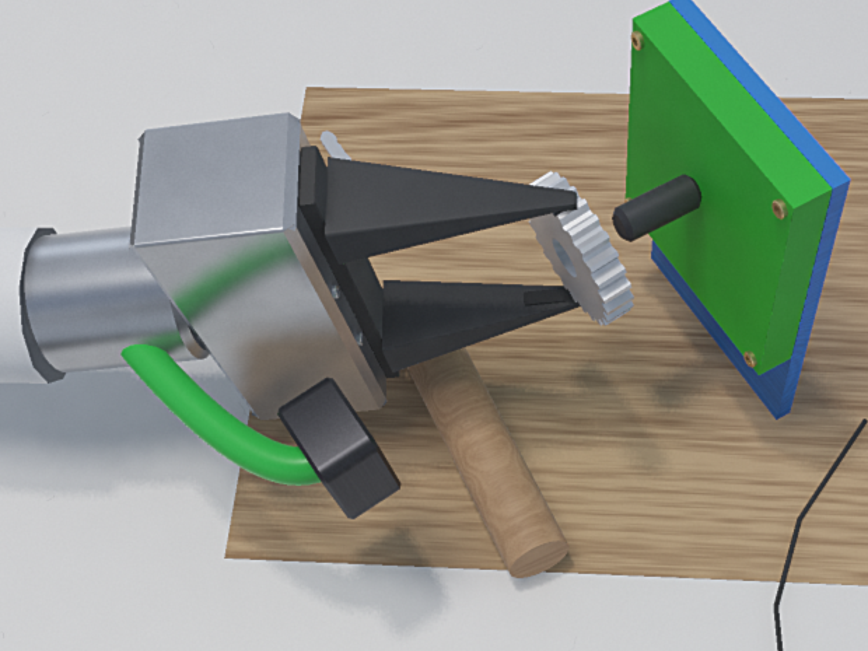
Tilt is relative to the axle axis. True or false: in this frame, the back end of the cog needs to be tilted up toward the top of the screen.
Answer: True
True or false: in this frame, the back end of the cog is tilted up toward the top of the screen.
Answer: False
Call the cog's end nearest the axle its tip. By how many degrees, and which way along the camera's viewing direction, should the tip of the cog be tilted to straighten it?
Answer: 5° away from the camera
